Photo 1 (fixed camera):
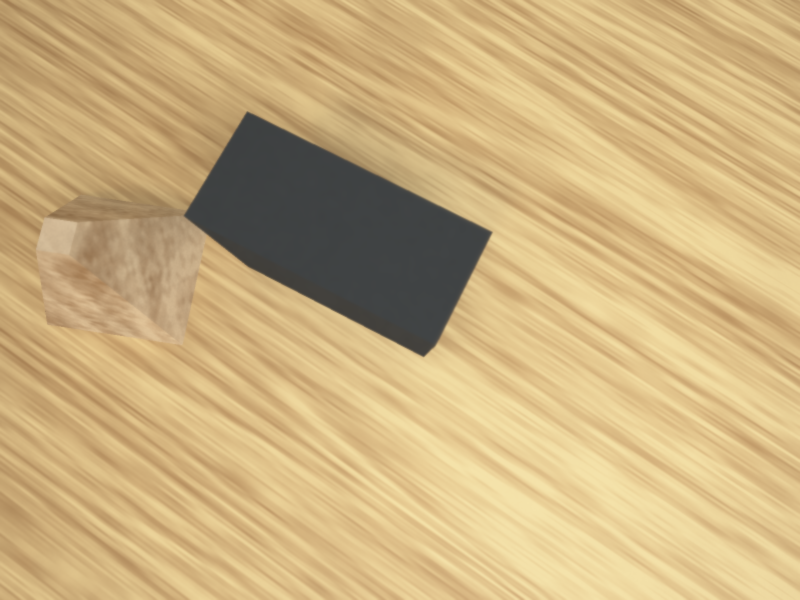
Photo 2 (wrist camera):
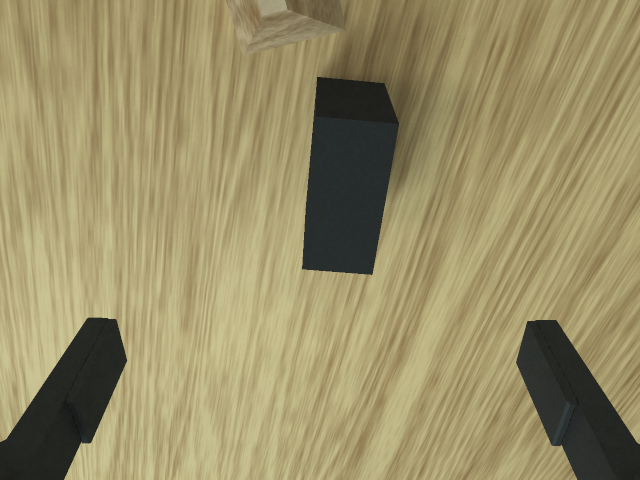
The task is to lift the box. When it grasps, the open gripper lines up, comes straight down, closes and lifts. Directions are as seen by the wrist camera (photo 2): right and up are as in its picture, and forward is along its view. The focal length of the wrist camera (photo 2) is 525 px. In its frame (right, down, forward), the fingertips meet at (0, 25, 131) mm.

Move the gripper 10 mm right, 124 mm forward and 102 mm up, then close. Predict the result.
The fingers miss it, and close on air.

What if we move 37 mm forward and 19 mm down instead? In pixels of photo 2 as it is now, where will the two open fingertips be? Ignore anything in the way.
(165, 375) and (475, 377)
